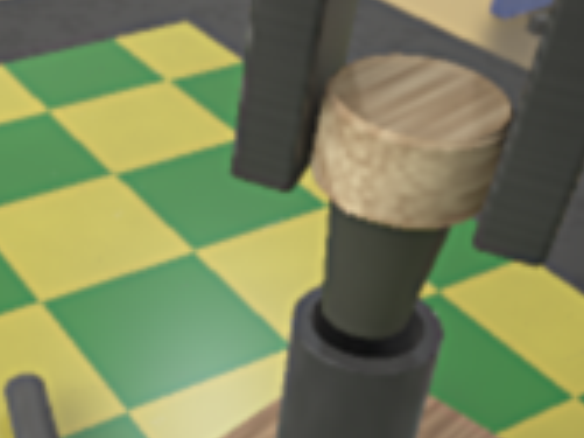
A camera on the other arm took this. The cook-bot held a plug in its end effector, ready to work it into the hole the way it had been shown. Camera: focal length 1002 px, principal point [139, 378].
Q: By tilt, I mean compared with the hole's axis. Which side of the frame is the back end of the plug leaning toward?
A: Right
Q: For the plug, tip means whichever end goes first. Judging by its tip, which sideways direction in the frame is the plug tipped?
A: Left
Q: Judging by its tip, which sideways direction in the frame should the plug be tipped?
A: Right
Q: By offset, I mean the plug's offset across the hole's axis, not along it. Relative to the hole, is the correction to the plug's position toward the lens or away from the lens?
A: Away from the lens
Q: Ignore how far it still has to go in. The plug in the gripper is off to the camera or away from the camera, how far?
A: To the camera, 2 mm.
